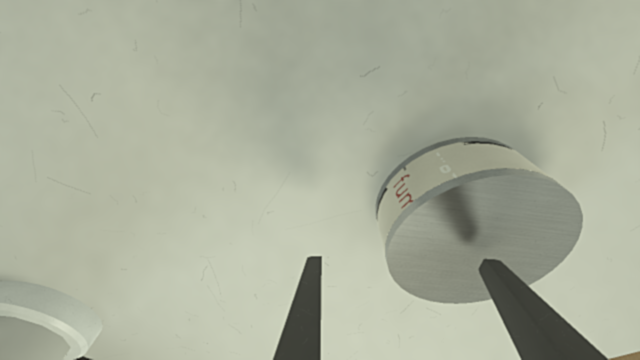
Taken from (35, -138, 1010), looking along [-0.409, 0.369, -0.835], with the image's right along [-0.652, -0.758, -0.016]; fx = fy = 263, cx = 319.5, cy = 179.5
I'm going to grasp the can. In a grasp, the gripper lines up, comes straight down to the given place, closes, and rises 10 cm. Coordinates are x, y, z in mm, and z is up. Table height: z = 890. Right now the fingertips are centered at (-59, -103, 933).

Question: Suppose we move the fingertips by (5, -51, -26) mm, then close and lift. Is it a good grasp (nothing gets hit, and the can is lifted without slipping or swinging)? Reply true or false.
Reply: false

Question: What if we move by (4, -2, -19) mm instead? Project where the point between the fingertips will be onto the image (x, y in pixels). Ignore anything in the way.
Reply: (389, 225)

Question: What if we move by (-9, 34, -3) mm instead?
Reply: (351, 294)
